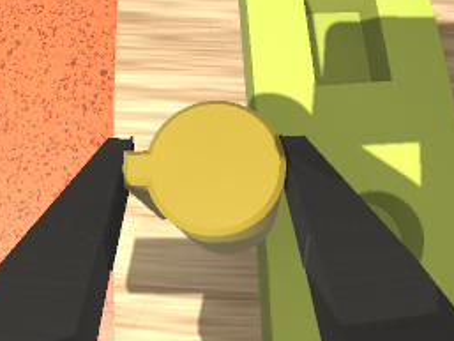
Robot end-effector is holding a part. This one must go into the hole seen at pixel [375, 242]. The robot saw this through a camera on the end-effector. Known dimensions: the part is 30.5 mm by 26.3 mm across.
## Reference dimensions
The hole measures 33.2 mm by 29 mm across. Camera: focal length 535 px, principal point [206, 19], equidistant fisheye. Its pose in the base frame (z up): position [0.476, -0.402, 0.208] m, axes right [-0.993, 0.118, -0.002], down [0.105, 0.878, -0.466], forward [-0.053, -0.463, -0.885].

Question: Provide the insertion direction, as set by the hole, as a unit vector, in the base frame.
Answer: [0.00, 0.00, -1.00]
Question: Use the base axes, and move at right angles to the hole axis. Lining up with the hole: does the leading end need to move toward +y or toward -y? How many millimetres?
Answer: +y, 16.2 mm
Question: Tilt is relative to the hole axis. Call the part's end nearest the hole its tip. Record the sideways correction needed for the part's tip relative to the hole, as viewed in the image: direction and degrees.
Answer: Left, 5°
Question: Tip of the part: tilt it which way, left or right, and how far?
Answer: 5° to the left
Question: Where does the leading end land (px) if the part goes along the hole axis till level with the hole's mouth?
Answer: [227, 207]
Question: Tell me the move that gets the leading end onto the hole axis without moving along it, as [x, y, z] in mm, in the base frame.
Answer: [-38.6, 16.2, 0.0]
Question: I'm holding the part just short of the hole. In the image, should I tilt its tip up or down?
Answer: Up
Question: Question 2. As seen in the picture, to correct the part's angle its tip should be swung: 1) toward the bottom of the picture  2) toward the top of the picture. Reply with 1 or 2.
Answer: 2
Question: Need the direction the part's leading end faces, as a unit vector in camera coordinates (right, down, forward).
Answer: [0.09, 0.49, 0.87]
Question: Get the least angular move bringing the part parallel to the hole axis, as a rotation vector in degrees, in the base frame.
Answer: [-2, -5, 0]
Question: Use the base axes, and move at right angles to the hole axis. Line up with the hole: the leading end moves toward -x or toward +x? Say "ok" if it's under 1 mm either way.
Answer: -x
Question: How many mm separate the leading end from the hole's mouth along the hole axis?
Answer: 1.6 mm
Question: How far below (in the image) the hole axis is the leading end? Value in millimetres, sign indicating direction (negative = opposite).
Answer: -11.6
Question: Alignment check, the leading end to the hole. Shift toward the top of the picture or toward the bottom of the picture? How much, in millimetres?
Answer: Down, 11.6 mm
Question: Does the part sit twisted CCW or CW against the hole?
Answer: It sits twisted 2° CW.
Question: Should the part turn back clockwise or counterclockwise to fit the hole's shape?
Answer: counterclockwise
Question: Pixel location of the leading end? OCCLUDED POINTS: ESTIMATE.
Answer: [227, 206]
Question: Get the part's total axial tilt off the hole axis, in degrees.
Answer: 5°
